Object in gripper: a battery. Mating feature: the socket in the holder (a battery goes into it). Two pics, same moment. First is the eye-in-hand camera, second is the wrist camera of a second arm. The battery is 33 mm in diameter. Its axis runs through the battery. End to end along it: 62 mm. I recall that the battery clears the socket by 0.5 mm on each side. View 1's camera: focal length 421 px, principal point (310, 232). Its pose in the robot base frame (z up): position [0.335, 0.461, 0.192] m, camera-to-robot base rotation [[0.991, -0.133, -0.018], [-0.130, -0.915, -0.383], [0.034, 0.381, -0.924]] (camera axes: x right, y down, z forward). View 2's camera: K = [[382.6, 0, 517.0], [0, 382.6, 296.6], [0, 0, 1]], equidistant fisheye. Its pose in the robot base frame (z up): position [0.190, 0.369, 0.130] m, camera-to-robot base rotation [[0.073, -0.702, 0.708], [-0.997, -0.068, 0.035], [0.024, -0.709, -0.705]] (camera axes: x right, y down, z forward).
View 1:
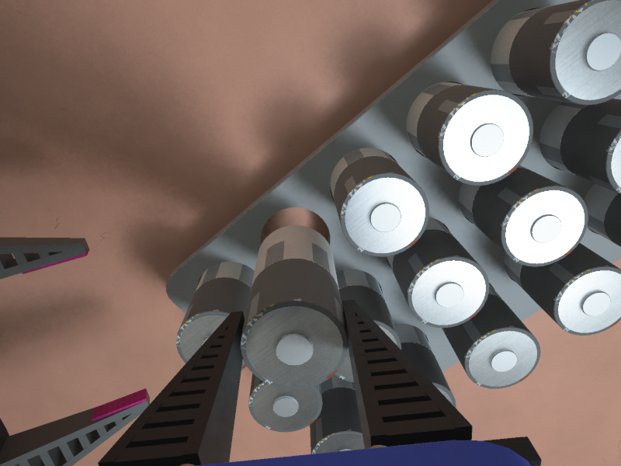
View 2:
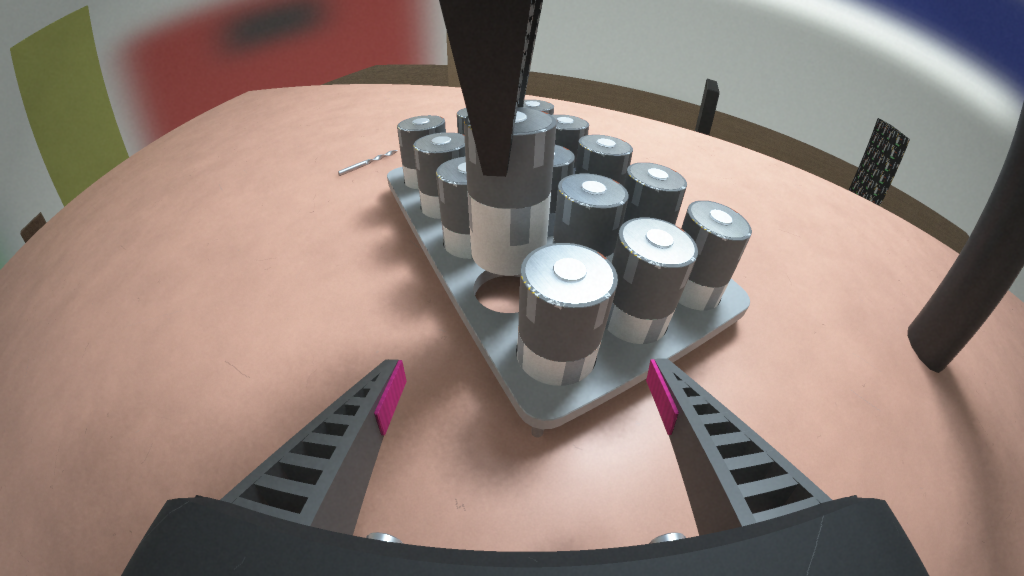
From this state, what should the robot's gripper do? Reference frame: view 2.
It's lined up and straight, so guide it straight in.

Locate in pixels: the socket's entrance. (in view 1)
(295, 240)

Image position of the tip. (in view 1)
(295, 259)

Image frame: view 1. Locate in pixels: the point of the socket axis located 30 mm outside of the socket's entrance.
(295, 268)

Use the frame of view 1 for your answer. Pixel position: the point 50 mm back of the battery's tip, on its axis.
(294, 326)

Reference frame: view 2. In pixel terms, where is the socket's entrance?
(508, 287)

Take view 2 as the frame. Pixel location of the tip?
(508, 251)

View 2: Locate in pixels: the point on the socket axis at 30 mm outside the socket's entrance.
(509, 236)

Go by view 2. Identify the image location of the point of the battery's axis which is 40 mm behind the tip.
(509, 169)

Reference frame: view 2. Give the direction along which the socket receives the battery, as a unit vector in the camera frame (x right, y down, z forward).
[-0.02, 0.71, 0.70]

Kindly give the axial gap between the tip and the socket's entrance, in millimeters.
22.0 mm

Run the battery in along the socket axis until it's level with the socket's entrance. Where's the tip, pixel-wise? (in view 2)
(508, 287)

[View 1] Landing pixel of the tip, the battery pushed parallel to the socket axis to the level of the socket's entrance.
(295, 240)
